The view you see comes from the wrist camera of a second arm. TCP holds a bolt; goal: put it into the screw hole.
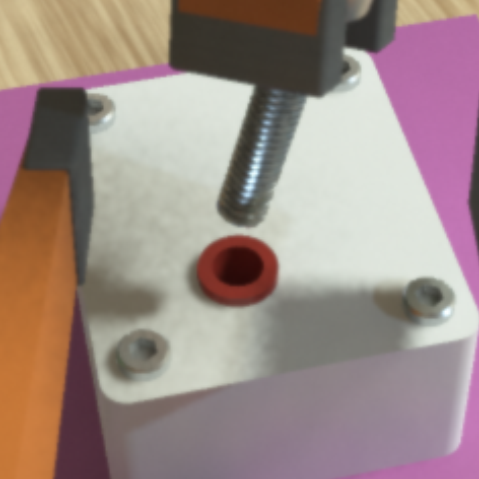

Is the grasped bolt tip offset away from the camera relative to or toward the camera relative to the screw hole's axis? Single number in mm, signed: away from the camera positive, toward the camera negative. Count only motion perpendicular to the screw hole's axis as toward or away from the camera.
-2.2
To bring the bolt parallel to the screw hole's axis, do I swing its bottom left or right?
Right
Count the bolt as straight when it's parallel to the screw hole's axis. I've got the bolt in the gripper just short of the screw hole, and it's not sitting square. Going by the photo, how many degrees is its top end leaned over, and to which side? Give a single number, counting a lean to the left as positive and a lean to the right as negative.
-15.3°
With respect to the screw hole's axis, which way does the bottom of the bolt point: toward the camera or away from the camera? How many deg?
Toward, 8.2°
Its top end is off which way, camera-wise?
Away from the camera.
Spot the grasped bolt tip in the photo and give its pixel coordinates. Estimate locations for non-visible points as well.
(240, 211)
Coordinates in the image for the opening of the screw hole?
(237, 266)
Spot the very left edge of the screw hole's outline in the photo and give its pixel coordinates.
(212, 266)
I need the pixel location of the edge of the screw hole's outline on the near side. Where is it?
(238, 286)
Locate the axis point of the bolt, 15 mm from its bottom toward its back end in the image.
(275, 108)
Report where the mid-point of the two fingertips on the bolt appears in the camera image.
(285, 55)
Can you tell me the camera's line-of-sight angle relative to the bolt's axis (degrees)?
51.2°
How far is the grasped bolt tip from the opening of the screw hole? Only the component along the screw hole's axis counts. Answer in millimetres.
12.5 mm
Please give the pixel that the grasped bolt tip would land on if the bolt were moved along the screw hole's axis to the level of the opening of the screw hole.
(241, 280)
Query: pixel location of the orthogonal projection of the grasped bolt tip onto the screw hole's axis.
(236, 196)
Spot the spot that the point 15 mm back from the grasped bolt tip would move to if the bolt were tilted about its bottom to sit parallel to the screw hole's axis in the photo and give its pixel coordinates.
(238, 118)
